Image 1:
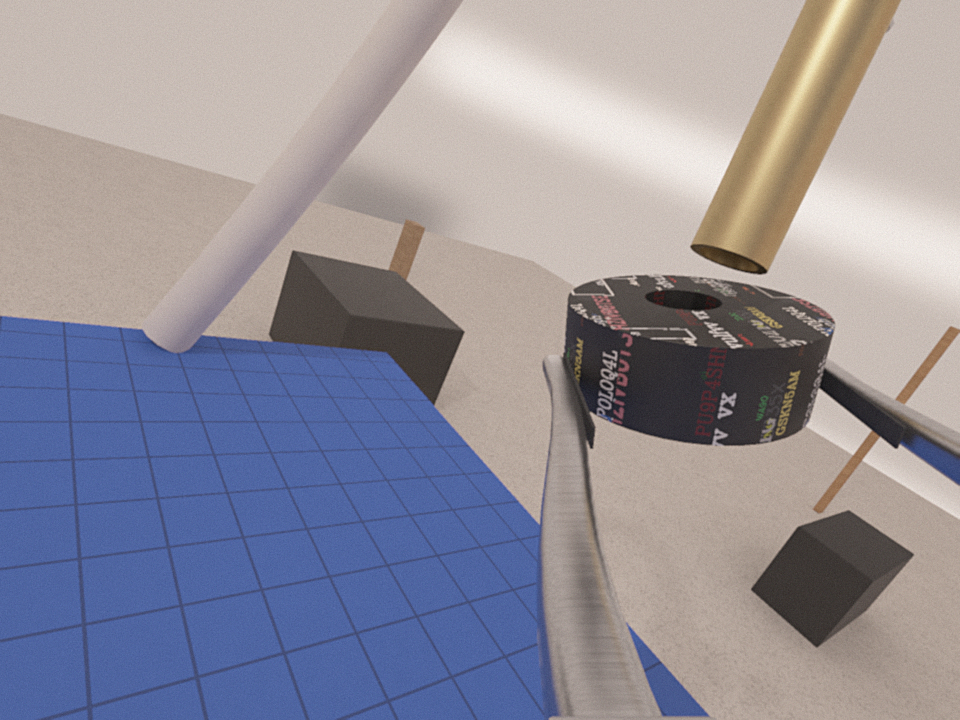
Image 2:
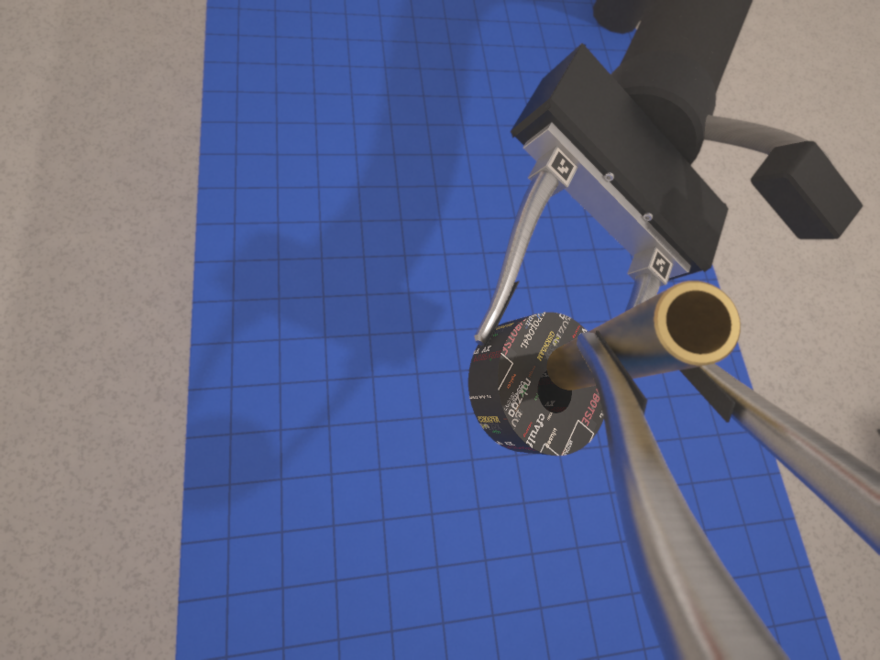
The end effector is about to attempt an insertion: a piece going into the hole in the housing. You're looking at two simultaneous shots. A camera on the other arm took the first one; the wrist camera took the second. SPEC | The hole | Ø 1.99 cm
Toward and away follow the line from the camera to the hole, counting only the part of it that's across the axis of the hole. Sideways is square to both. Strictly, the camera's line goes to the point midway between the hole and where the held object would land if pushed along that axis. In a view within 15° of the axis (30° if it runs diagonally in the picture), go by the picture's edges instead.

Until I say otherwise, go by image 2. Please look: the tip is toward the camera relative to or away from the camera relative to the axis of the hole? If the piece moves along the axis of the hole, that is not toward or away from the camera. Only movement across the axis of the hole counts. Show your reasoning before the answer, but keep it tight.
Image 2: tip at (569, 367), hole at (555, 390)
Image 1: tip at (727, 259), hole at (682, 299)
Let g be the gap along the axis, d the offset away from image 2's camera, and s the offset downward in image 2
s ≈ -9.6 mm
In image 2 it looks 6.9 mm out along the axis: 0.66 g + 0.75 d + 0.02 s = 6.9
In image 1 it looks 11.0 mm out along the axis: 0.97 g - 0.22 d + 0.13 s = 11.0
Solving: g = 12.3 mm, d = -1.4 mm
=> Toward
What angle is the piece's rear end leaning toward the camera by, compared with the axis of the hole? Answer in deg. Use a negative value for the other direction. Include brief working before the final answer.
If it were straight, the piece would be seen about 43° from end-on
It's seen about 16° from end-on
Its rear end leans 43 - 16 = 27° toward the camera, so its tip points away from the camera
=> 27
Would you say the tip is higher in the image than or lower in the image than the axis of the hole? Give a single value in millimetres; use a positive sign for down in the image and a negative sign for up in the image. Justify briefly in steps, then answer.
Tip at (569, 367), hole at (555, 390)
Gap along the axis ≈ 12.4 mm
Pushed straight in, it lands at (550, 369)
Its miss has a component of 21.5 px up in the image
Scale that way ≈ 2.23 px/mm
Offset = 21.5 / 2.23 = 9.6 mm
=> -9.6
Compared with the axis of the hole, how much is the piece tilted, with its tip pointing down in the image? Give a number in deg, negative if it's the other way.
3
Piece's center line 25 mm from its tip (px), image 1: (773, 164)
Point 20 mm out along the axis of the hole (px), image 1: (694, 224)
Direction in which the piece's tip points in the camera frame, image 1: [-0.39, 0.91, 0.12]
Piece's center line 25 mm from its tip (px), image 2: (587, 361)
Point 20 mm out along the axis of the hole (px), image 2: (587, 388)
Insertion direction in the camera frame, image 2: [-0.46, 0.15, 0.88]
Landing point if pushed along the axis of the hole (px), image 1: (719, 306)
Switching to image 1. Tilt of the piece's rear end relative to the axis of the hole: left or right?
Right
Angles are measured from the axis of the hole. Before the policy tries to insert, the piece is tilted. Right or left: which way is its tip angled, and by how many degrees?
Left, 15 degrees
